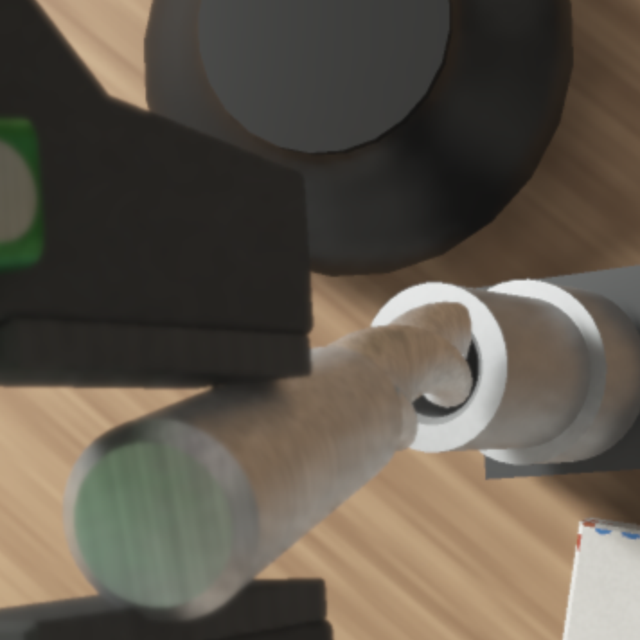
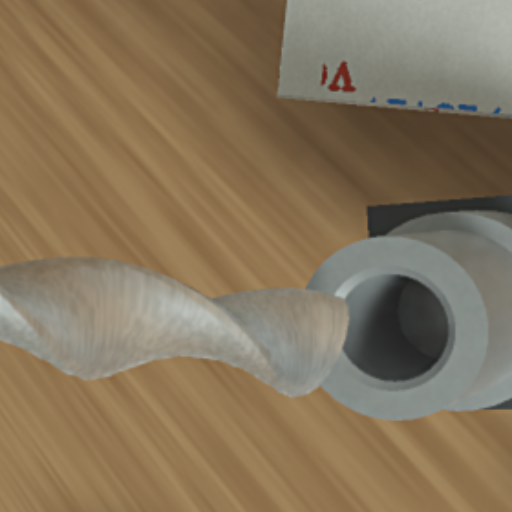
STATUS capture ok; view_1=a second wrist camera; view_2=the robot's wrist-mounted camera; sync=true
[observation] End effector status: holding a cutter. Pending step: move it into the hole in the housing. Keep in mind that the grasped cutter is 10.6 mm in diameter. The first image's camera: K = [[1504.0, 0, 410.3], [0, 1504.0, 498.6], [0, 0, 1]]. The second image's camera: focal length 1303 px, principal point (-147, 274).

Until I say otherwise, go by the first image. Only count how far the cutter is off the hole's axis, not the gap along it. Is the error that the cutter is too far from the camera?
No
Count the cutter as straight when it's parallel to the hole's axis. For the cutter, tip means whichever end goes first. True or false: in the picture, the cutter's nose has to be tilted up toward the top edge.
False
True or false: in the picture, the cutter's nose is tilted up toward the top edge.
True
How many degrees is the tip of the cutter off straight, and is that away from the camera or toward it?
19°, away from the camera
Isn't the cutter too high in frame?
Yes
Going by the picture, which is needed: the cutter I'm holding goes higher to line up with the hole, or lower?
lower
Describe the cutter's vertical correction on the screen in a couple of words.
Move it down
